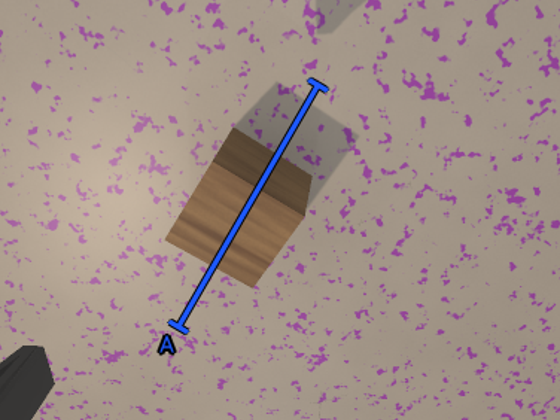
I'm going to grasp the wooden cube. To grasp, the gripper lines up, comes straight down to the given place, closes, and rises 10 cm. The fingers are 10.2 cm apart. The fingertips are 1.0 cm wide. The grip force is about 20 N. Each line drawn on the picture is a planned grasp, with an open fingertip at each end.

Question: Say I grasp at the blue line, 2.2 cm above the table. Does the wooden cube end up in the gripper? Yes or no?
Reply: Yes
